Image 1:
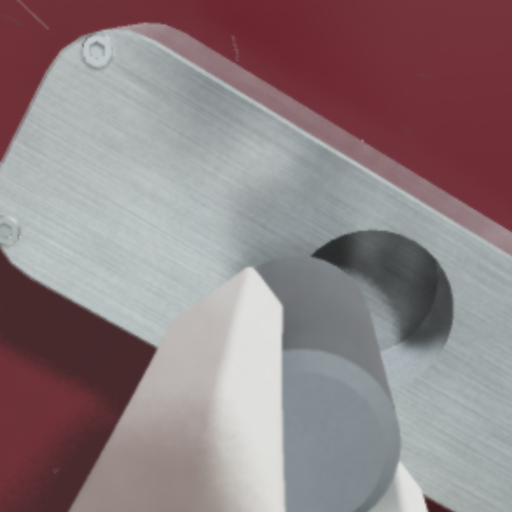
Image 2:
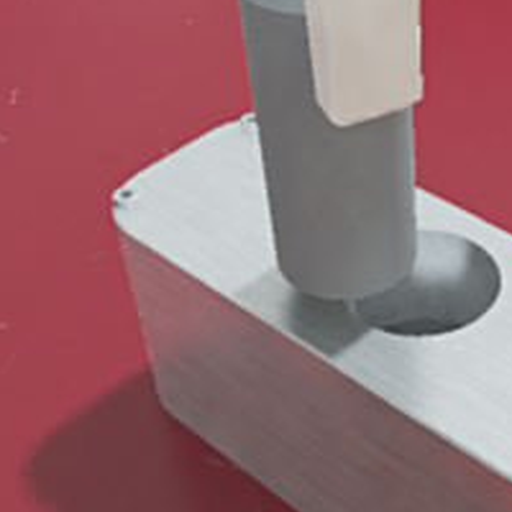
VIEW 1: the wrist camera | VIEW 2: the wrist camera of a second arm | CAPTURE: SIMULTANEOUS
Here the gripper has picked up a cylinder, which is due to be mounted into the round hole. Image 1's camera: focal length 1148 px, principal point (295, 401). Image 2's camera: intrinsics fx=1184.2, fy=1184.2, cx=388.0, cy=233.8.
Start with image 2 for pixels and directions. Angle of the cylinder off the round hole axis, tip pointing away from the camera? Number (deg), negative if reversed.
0
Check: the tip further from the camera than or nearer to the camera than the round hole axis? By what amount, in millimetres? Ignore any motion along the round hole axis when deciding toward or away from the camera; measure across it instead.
2.0 mm further
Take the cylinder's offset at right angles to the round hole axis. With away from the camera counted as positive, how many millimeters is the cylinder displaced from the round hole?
2.0 mm
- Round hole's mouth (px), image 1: (370, 312)
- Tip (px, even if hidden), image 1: (297, 325)
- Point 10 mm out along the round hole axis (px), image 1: (374, 329)
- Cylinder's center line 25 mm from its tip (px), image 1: (298, 373)
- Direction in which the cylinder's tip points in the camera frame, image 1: [-0.01, -0.33, 0.94]
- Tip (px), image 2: (347, 260)
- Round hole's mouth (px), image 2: (420, 280)
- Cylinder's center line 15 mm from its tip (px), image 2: (340, 188)
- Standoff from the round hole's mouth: 3.8 mm
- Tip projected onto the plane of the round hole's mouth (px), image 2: (349, 277)
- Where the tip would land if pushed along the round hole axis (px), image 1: (296, 319)
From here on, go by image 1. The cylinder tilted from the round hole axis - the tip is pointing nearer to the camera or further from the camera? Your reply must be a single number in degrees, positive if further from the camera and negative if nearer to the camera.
0
